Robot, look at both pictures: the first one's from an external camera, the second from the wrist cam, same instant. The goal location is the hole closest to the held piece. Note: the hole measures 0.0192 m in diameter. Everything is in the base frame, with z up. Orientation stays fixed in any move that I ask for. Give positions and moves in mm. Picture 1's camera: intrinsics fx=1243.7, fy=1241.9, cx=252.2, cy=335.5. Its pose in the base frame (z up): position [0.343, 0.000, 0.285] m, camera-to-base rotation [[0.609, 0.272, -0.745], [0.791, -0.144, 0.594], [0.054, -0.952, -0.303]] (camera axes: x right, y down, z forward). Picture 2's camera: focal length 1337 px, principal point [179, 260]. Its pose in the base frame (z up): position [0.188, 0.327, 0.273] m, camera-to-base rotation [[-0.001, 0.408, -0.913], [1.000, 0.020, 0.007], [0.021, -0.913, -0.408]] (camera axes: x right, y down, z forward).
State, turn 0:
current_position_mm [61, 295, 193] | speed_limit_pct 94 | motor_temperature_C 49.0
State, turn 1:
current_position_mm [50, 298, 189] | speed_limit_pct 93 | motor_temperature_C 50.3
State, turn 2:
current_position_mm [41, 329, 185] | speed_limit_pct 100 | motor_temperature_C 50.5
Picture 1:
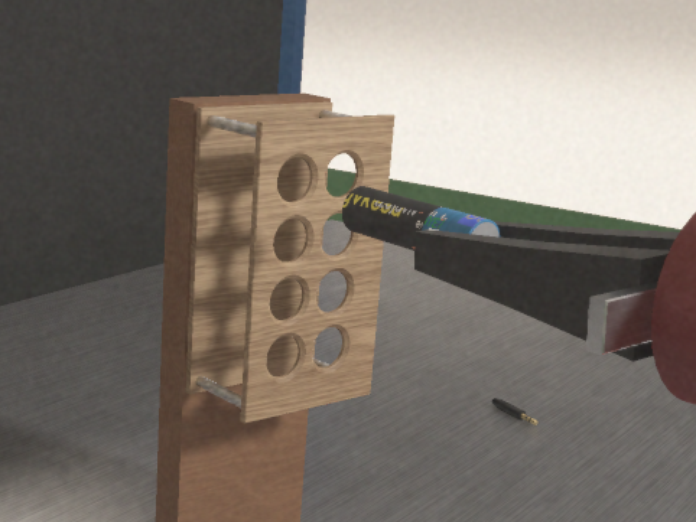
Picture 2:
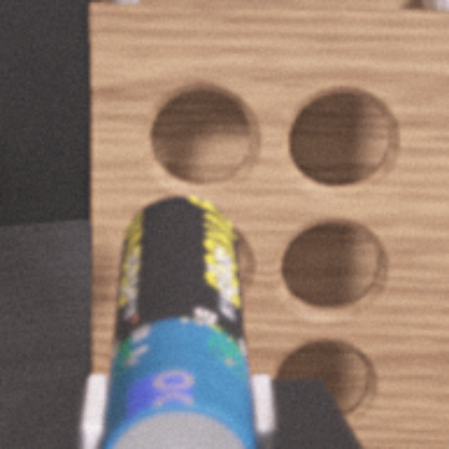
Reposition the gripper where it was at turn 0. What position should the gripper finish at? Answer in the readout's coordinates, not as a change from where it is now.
[61, 295, 193]
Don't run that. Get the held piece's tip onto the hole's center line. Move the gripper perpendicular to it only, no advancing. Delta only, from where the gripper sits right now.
[0, 4, 3]
